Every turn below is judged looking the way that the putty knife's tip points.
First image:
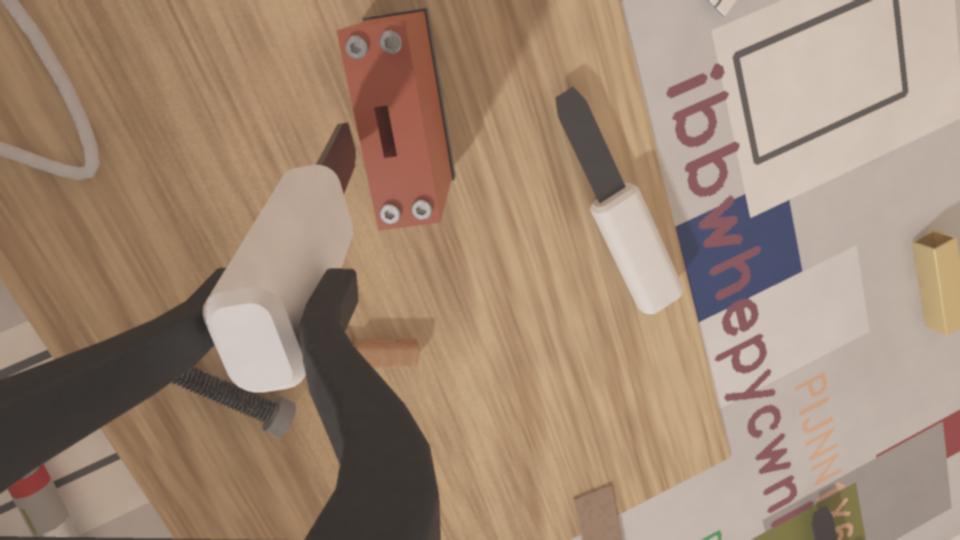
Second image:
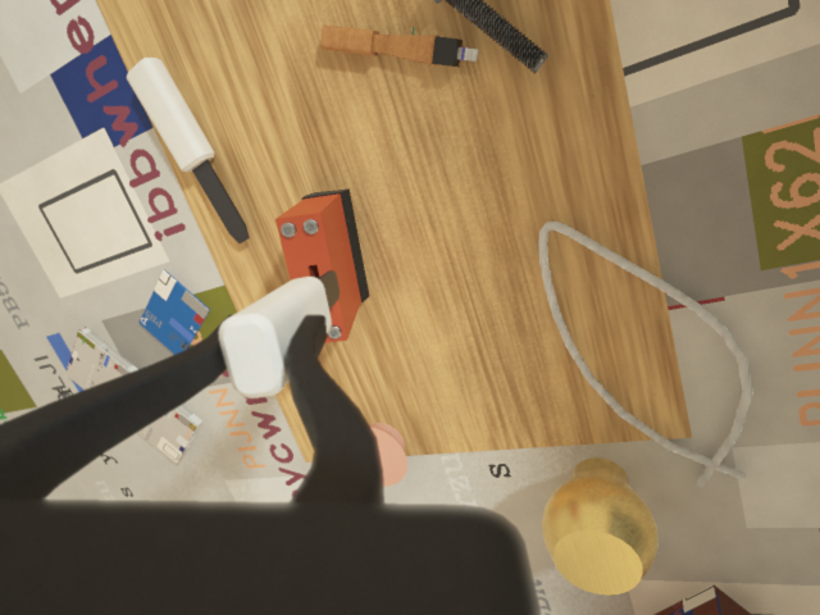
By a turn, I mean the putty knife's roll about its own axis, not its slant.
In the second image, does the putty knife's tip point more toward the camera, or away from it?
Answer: Away

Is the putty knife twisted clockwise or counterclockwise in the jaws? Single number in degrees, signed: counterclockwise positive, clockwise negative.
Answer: 10
